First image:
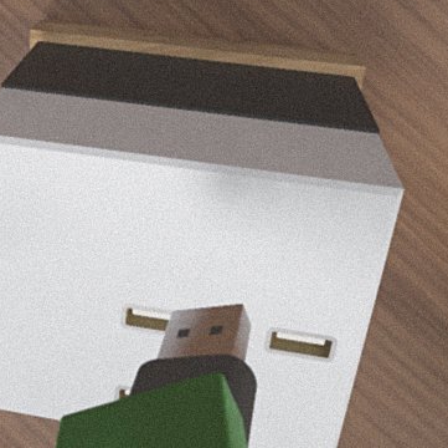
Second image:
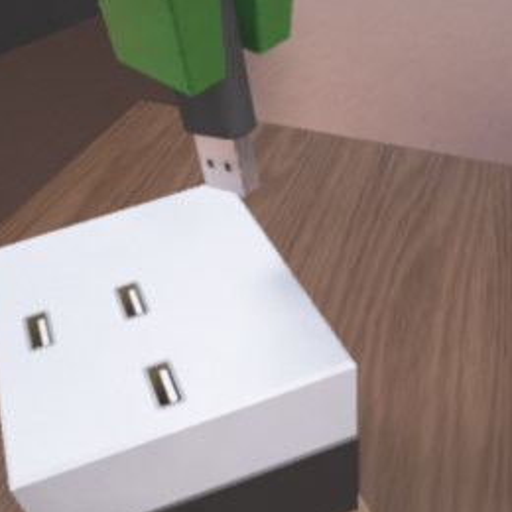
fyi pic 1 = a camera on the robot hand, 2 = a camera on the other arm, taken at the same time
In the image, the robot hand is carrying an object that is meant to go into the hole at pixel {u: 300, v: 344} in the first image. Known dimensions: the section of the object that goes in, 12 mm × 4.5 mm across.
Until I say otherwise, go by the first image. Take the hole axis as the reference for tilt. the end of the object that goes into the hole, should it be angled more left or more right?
left
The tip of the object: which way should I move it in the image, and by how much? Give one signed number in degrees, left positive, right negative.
9°
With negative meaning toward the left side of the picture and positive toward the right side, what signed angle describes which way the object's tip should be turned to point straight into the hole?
-9°
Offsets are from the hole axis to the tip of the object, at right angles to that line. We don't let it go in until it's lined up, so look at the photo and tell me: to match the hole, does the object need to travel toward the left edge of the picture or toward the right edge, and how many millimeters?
Toward the right edge, 15.4 mm
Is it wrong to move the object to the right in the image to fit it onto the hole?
No
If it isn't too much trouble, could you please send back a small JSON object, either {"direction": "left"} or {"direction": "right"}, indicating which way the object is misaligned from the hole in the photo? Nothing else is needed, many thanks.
{"direction": "left"}
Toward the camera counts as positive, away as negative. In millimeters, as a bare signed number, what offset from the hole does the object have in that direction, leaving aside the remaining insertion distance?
30.4
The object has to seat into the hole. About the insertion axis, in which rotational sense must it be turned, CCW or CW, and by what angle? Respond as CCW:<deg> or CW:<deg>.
CW:26
